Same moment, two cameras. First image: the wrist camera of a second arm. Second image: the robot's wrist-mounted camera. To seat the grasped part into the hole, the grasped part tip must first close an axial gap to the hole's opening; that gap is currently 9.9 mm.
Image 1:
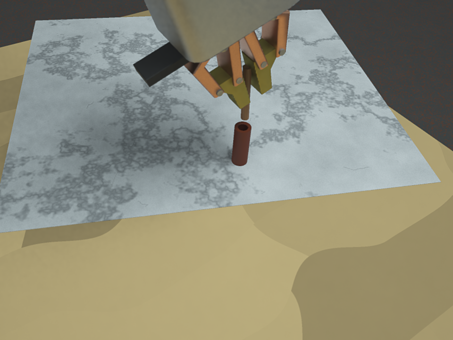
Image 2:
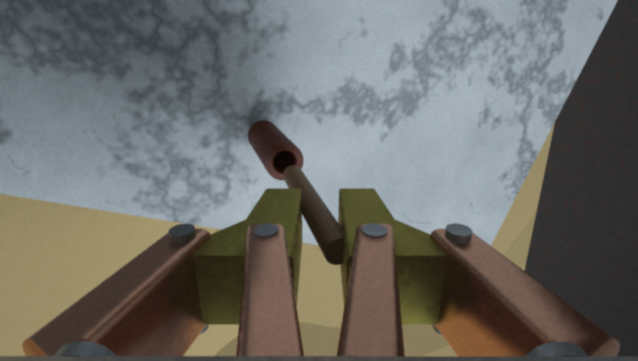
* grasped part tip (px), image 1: (244, 117)
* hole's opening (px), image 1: (243, 126)
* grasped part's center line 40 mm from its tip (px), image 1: (246, 73)
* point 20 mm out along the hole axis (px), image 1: (245, 106)
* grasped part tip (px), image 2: (292, 174)
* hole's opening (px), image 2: (284, 162)
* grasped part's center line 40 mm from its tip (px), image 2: (331, 238)
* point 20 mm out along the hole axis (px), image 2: (302, 183)
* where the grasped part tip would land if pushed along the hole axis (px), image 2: (284, 164)
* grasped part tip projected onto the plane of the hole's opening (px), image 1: (243, 127)

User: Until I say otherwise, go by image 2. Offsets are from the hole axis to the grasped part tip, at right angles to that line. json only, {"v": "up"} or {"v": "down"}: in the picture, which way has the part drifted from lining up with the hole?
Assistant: {"v": "down"}

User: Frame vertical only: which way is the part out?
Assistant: Toward the bottom
